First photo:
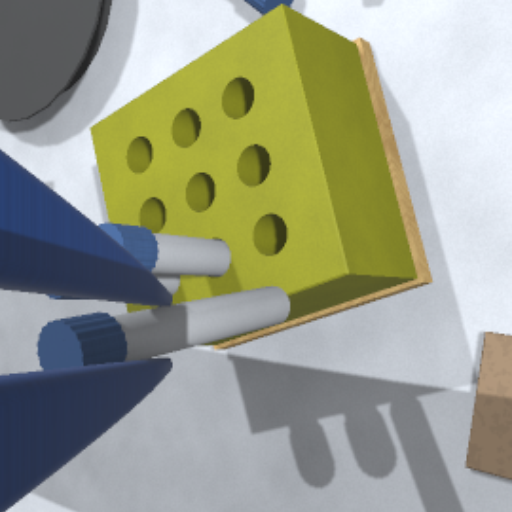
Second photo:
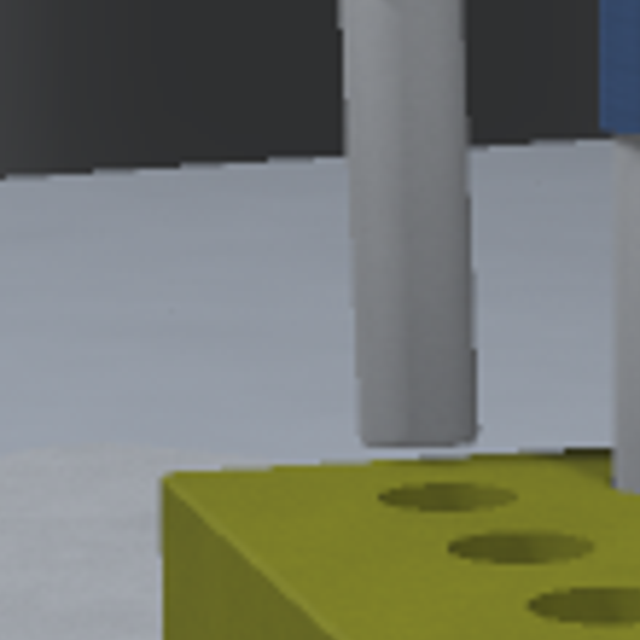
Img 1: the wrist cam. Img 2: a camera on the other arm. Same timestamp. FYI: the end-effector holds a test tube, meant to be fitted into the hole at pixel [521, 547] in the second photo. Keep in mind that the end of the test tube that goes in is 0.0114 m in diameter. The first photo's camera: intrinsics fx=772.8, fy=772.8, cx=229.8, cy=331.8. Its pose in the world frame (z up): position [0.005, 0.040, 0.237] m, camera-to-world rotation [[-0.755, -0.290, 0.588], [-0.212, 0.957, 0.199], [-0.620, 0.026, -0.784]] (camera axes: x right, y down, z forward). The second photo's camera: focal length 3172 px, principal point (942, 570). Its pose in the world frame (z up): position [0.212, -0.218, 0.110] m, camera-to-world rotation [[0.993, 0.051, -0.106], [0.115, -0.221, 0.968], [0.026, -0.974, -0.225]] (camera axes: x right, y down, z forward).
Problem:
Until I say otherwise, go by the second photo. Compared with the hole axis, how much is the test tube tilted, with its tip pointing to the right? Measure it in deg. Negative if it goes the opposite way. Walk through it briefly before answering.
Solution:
Tip at (419, 445)
30 mm back along its center line: (406, 130)
If it were straight, that would be at (415, 131)
The difference has a component of 9.6 px to the left
At about 10.73 px/mm, that's 9.6 / 10.73 = 0.9 mm
Its back end leans asin(0.9 / 30) = 2° that way, so its tip points to the right
Answer: +2

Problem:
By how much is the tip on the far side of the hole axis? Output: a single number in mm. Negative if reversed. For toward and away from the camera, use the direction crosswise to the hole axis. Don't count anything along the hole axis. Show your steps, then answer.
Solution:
The second photo: tip at (419, 445), hole at (521, 547)
The first photo: tip at (275, 304), hole at (253, 165)
Let g be the gap along the axis, d the offset away from the second photo's camera, and s the offset to the right in the second photo
s ≈ -9.0 mm
In the second photo it looks 9.8 mm out along the axis: 0.98 g + 0.22 d = 9.8
In the first photo it looks 37.1 mm across the axis (down is positive): 0.96 d + 0.28 s = 37.1
Solving: g = 0.7 mm, d = 41.3 mm
Answer: +41.3

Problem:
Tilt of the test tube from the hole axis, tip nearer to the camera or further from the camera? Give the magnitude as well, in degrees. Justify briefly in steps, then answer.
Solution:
If it were straight, the test tube would be seen about 79° from end-on
It's seen about 86° from end-on
Its back end leans 86 - 79 = 7° further from the camera, so its tip points nearer to the camera
Answer: 7 degrees nearer
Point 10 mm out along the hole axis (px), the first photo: (232, 160)
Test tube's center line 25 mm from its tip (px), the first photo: (223, 316)
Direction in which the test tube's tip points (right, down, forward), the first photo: [0.59, -0.15, 0.79]
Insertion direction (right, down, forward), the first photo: [0.62, -0.03, 0.78]
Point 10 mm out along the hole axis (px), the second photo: (521, 430)
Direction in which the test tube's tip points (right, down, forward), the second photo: [0.02, 0.99, 0.11]
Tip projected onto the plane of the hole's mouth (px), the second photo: (419, 453)
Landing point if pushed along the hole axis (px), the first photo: (276, 304)

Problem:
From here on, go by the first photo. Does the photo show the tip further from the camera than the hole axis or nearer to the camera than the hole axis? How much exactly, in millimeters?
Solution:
14.9 mm nearer

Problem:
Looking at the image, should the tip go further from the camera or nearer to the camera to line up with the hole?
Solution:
Further
